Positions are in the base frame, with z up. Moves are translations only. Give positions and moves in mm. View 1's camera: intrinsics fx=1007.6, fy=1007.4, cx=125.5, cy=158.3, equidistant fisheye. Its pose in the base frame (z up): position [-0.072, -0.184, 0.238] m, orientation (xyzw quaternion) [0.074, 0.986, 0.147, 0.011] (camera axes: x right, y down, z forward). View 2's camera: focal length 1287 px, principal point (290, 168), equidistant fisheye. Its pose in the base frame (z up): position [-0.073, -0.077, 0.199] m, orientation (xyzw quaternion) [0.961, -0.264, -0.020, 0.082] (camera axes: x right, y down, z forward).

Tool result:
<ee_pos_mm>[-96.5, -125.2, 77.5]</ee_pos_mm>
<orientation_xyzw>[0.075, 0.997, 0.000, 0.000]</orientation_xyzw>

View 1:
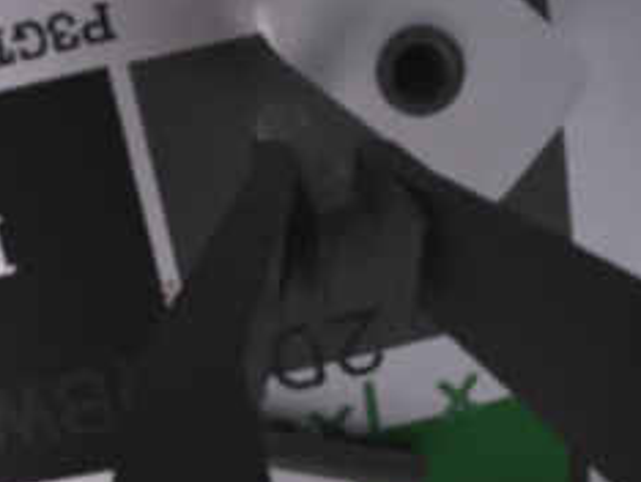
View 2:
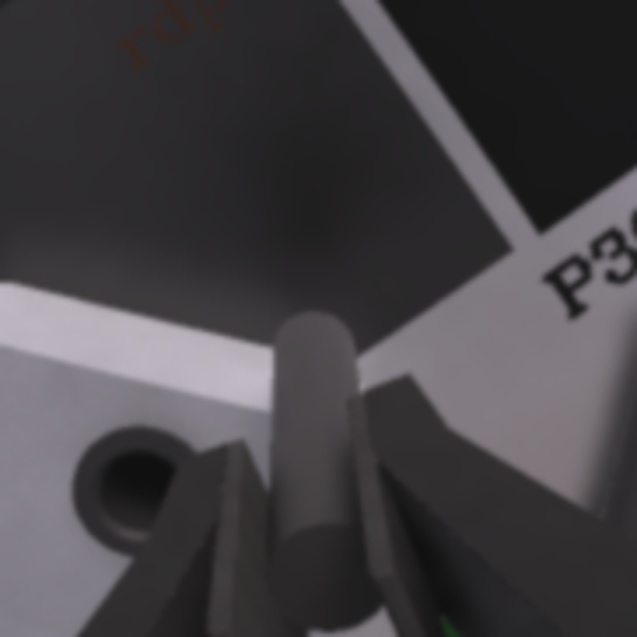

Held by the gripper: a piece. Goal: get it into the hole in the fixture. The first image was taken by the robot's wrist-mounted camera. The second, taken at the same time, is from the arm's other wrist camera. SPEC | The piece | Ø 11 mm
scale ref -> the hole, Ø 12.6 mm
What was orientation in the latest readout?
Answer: [0.075, 0.997, 0.000, 0.000]

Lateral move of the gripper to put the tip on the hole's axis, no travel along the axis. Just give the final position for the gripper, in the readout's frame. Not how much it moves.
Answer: [-128.9, -132.3, 77.5]
